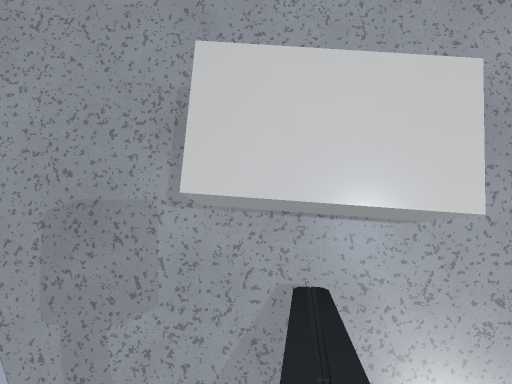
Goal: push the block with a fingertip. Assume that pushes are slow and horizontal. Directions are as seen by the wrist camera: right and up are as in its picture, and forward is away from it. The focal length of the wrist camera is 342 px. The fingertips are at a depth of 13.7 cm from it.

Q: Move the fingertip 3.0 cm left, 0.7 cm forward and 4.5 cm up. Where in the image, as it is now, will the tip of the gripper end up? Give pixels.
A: (235, 178)

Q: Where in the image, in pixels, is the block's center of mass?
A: (322, 141)

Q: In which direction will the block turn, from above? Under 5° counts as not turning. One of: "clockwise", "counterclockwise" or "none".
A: clockwise
